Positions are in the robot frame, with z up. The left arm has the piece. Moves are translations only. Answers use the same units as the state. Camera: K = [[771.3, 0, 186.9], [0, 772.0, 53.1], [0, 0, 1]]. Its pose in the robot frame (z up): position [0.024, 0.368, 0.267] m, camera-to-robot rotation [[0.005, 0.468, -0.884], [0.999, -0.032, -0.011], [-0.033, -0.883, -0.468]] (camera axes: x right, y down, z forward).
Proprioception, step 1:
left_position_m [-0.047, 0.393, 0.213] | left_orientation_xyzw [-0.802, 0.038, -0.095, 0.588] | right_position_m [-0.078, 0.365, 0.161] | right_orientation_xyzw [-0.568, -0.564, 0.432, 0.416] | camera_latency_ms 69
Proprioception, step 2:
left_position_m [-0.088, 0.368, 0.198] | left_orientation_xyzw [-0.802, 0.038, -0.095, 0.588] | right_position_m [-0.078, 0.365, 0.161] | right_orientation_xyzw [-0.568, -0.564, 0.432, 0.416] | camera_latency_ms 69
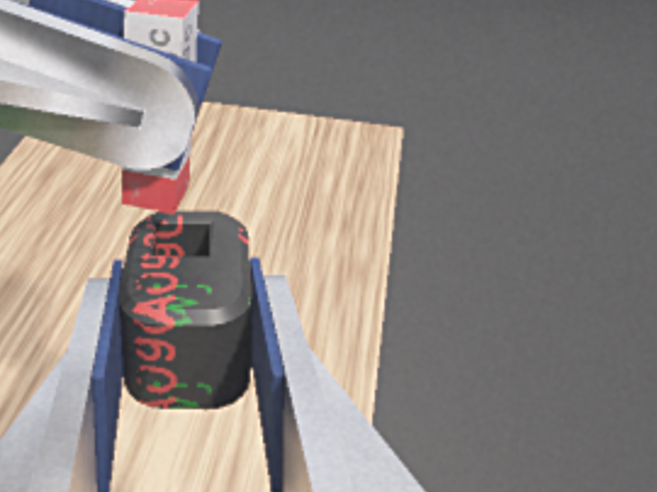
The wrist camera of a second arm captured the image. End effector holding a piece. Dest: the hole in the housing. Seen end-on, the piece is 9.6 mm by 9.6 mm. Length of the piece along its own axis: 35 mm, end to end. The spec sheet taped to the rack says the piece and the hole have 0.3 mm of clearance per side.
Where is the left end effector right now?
[-0.088, 0.368, 0.198]
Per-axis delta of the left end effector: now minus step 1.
[-0.041, -0.025, -0.015]
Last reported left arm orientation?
[-0.802, 0.038, -0.095, 0.588]
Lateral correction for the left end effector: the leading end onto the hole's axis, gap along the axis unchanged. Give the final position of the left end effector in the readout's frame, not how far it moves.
[-0.087, 0.372, 0.198]
